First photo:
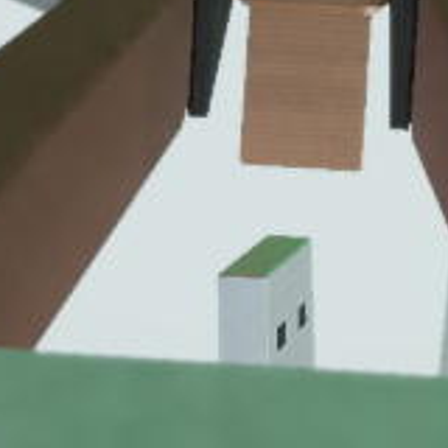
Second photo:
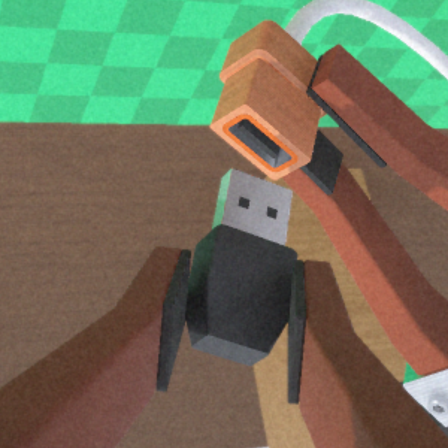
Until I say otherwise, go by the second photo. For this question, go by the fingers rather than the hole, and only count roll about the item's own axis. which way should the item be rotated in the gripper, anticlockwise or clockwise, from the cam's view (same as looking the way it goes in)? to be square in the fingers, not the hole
anticlockwise

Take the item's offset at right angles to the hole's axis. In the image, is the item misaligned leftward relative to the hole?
No

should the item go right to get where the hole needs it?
no

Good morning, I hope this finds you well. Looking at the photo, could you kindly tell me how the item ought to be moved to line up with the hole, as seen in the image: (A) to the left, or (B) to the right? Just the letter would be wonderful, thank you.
A

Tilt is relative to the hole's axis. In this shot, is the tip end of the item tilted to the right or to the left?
It's tilted to the left.

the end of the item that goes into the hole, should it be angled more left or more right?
right

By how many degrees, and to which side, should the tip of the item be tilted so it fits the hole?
5° to the right

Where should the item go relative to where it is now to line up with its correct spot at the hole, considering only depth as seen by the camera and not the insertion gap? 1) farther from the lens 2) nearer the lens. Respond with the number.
1

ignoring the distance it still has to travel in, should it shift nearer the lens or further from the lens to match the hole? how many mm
further from the lens, 2.3 mm

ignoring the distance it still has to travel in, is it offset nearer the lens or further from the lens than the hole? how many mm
nearer the lens, 2.3 mm

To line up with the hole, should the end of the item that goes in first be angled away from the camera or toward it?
away

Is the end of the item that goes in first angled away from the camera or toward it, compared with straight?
toward

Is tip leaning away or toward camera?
toward

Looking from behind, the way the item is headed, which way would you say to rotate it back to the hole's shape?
Clockwise.

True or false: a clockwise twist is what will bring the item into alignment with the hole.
True

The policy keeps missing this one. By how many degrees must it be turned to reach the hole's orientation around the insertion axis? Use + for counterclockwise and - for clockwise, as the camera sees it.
-17°
